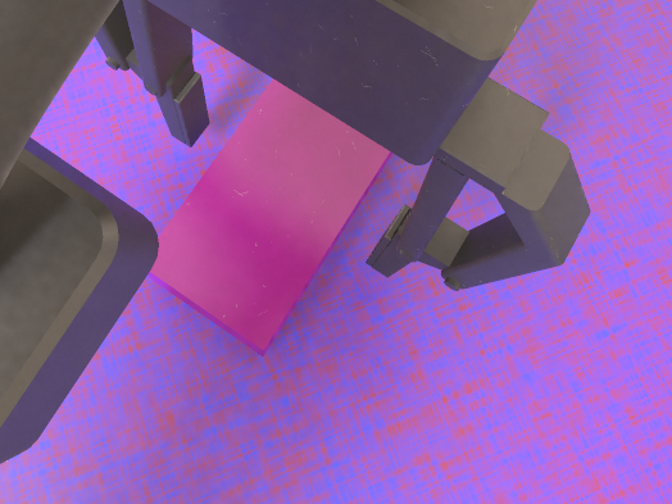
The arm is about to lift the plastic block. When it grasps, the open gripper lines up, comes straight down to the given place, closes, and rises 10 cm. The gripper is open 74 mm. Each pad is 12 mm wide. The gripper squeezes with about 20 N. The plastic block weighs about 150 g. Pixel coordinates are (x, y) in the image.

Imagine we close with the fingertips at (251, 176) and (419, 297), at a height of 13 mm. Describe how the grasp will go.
A finger hits the plastic block on the way in.
